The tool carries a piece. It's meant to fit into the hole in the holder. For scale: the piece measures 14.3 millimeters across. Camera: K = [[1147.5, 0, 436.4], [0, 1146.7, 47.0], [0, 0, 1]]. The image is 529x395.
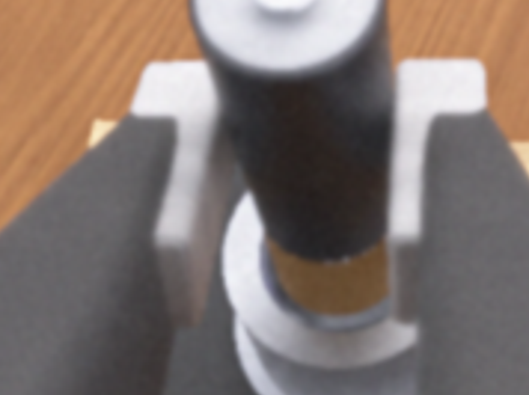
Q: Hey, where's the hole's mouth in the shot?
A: (342, 250)
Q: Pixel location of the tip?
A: (341, 253)
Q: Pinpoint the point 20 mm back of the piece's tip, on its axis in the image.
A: (324, 173)
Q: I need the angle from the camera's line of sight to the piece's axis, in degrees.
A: 22°
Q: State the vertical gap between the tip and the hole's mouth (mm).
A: 1 mm
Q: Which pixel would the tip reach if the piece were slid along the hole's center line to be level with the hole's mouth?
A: (342, 258)
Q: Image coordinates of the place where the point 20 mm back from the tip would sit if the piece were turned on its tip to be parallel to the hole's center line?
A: (324, 173)
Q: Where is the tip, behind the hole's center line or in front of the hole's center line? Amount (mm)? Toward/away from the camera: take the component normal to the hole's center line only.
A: In front, 1 mm
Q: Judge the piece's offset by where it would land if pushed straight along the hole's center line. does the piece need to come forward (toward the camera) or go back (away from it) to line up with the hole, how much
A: back, 1 mm
